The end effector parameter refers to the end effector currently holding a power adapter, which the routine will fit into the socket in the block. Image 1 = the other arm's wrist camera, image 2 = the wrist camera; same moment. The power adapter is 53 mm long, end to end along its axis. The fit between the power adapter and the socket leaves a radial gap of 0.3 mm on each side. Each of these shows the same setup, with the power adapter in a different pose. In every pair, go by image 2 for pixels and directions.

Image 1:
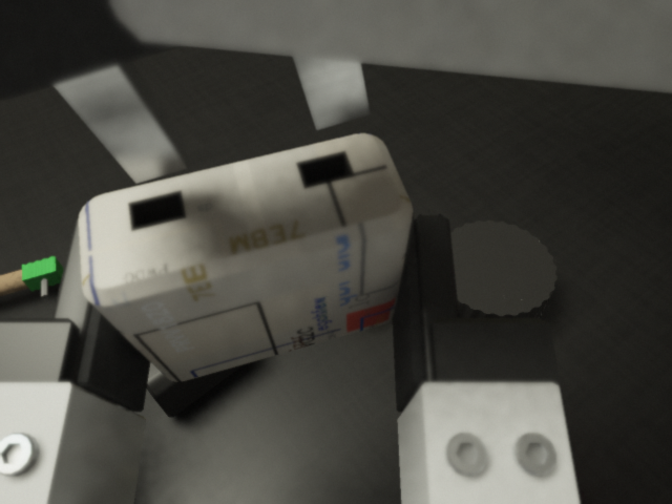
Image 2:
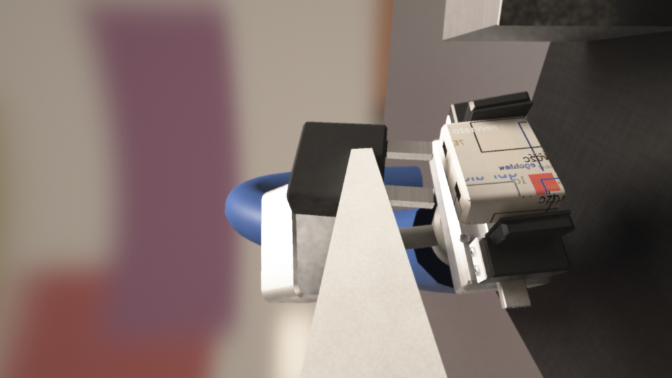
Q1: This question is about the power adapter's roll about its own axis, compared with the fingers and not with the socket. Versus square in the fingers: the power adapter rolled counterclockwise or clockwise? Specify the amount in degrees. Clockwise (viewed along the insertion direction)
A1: 0°
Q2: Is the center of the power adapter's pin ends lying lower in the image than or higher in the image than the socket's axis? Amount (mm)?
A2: lower, 1.2 mm
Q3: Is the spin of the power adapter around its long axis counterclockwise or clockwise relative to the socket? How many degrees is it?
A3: clockwise, 4°
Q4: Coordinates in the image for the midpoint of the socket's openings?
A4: [450, 169]
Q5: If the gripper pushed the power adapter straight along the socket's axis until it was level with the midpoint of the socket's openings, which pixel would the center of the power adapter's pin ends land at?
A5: [452, 172]
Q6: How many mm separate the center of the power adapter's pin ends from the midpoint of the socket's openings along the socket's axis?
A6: 7.3 mm

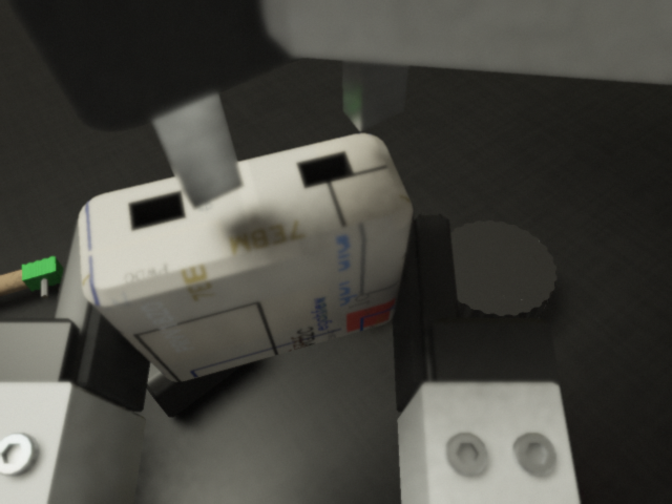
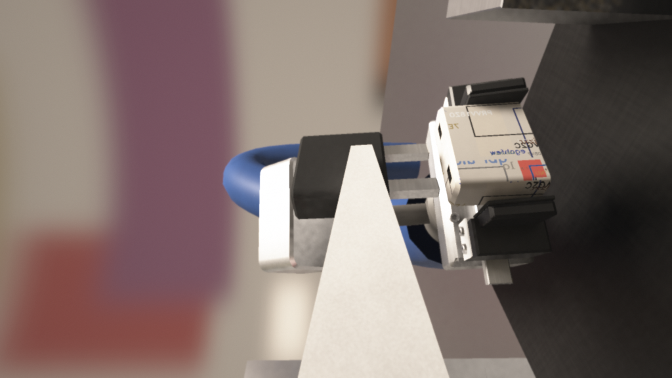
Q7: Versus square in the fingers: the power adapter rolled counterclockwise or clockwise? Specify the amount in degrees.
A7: counterclockwise, 15°
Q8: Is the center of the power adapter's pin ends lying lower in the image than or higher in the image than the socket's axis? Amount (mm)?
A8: lower, 6.2 mm
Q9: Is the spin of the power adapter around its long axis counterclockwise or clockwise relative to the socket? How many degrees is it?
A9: counterclockwise, 15°
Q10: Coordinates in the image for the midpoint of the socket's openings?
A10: [444, 151]
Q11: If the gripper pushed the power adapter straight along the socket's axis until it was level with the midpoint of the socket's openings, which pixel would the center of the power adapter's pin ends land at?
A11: [447, 167]
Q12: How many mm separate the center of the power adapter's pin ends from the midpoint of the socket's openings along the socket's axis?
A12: 5.6 mm

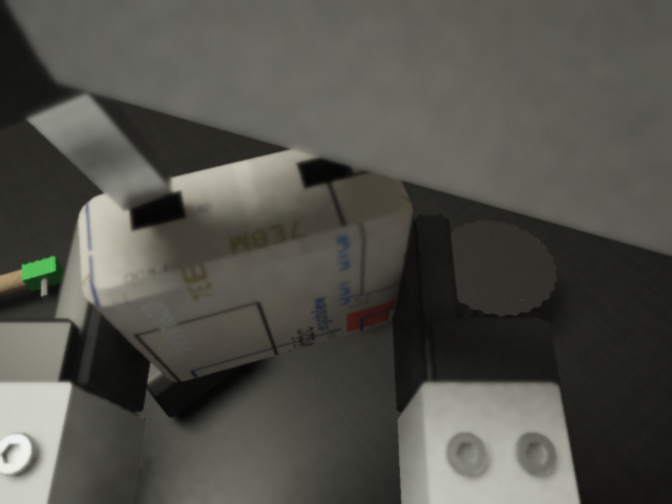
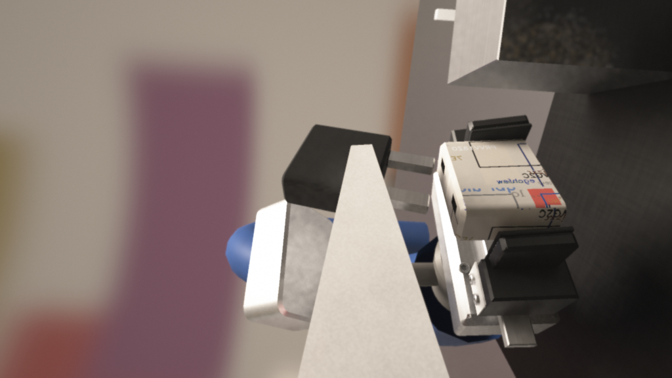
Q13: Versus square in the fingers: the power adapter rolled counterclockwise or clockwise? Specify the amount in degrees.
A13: counterclockwise, 14°
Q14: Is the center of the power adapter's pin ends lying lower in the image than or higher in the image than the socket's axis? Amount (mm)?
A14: 0.0 mm
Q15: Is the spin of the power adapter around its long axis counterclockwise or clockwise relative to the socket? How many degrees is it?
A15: clockwise, 1°
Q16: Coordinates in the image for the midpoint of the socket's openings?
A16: [448, 183]
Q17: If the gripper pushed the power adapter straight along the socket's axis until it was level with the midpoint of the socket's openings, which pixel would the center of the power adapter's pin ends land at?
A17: [448, 183]
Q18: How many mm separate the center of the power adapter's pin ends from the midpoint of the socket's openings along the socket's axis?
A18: 6.2 mm

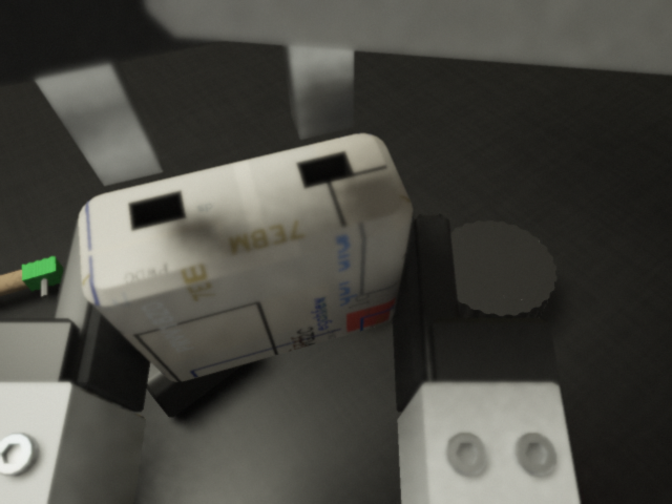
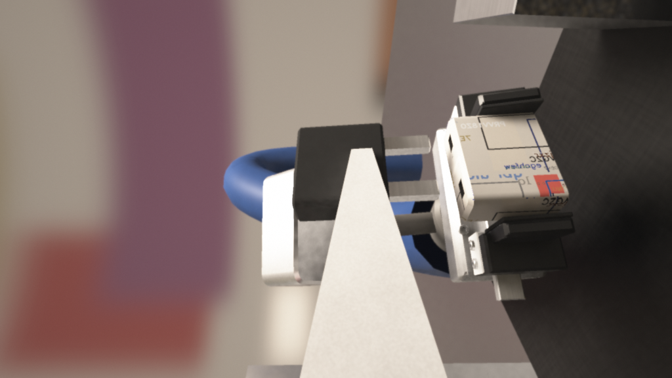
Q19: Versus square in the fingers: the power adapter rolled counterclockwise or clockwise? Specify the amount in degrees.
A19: 0°
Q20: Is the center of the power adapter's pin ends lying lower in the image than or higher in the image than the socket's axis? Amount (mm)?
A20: 0.0 mm
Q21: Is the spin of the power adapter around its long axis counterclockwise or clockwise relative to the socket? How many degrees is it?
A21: 0°
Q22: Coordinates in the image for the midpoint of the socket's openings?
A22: [455, 164]
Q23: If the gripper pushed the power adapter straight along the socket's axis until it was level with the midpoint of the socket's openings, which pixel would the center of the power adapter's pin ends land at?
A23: [455, 164]
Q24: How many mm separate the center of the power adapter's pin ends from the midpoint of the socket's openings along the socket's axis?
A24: 8.4 mm

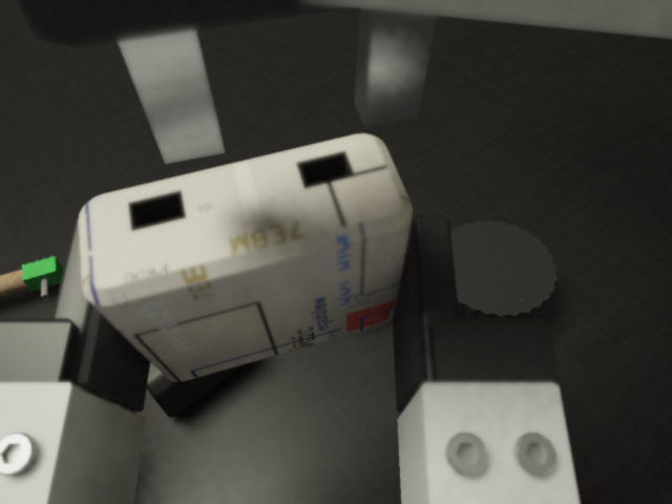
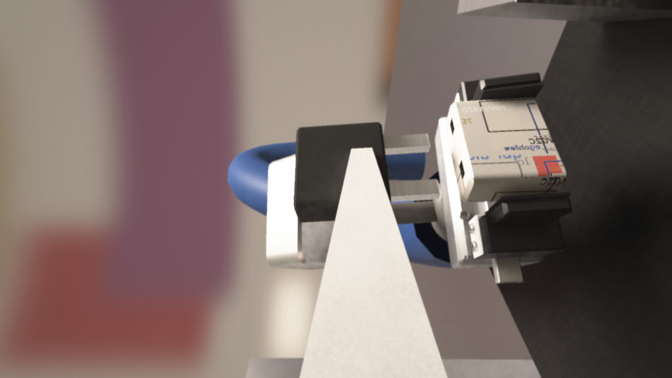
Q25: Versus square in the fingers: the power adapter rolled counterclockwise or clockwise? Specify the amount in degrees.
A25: clockwise, 2°
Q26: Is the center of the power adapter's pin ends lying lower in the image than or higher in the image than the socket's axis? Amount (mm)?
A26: lower, 6.4 mm
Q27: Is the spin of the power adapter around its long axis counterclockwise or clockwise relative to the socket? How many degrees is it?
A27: clockwise, 2°
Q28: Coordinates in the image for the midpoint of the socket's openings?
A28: [456, 147]
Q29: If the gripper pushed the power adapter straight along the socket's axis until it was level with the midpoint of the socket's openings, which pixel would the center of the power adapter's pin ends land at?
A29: [459, 163]
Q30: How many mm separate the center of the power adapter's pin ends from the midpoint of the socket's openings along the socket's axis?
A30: 9.9 mm
